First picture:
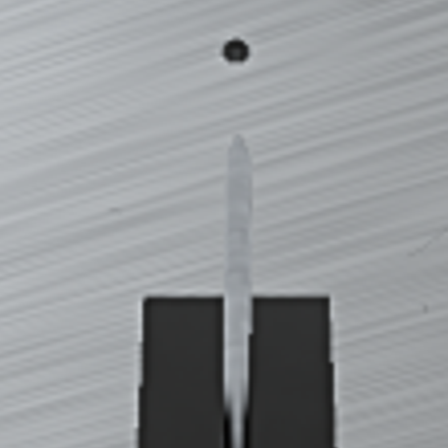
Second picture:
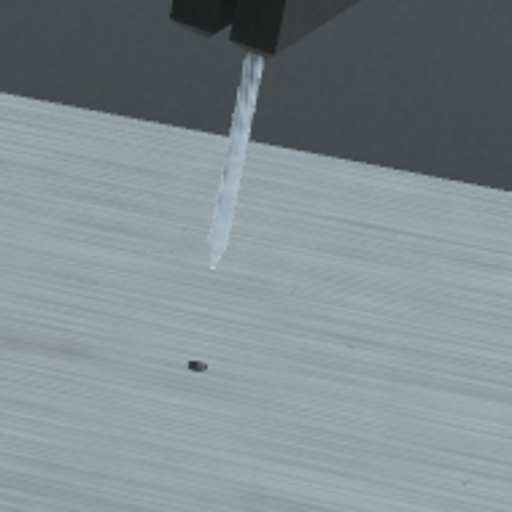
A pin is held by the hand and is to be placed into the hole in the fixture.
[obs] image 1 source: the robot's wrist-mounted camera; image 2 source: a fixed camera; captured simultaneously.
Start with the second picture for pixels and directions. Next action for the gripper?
It's lined up and straight, so push it straight in.
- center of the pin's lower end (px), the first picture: [238, 134]
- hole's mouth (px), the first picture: [236, 51]
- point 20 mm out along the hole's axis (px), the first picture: [236, 209]
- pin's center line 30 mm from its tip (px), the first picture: [237, 409]
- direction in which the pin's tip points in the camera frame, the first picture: [0.00, -0.67, 0.74]
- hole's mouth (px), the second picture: [197, 366]
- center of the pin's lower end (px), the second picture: [212, 269]
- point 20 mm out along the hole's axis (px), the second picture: [230, 198]
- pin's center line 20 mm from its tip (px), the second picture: [247, 94]
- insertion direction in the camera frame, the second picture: [-0.07, 0.83, 0.56]
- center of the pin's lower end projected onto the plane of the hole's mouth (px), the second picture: [192, 367]
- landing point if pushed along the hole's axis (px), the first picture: [238, 45]
